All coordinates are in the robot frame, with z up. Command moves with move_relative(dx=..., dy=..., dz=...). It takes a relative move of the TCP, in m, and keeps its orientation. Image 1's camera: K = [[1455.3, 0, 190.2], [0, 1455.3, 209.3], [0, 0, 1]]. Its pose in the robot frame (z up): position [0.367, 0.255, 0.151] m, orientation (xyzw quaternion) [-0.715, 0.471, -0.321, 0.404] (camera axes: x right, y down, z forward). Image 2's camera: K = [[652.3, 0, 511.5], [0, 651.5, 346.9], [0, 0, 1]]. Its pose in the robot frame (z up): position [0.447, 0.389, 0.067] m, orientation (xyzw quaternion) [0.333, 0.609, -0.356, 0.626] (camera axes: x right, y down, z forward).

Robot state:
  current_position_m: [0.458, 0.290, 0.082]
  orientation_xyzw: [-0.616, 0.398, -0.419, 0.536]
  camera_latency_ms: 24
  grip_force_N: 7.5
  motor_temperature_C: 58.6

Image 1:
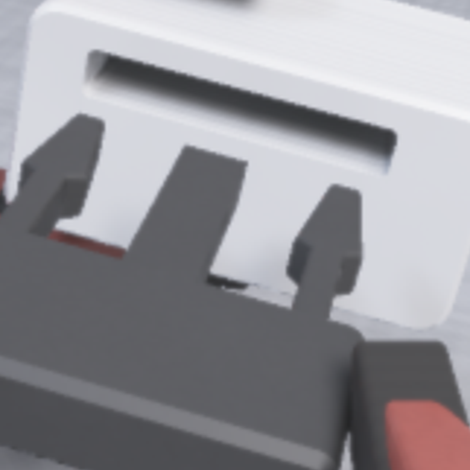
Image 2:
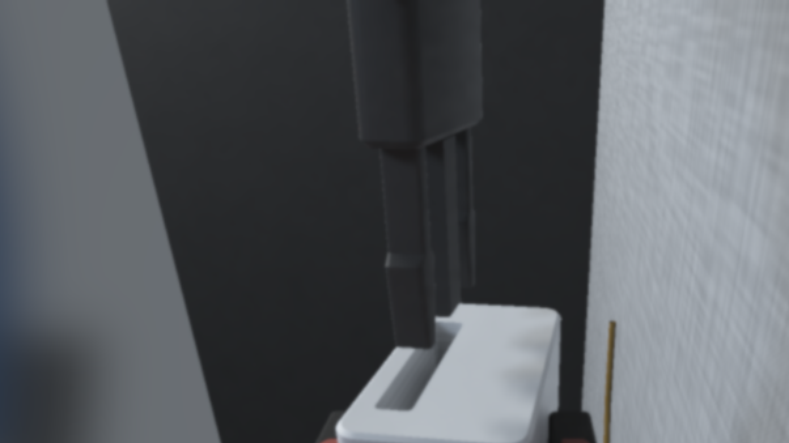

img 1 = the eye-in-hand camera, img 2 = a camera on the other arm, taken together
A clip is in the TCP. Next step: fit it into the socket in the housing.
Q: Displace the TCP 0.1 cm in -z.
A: move_relative(dx=0.000, dy=0.000, dz=-0.001)

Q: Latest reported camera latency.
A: 24 ms
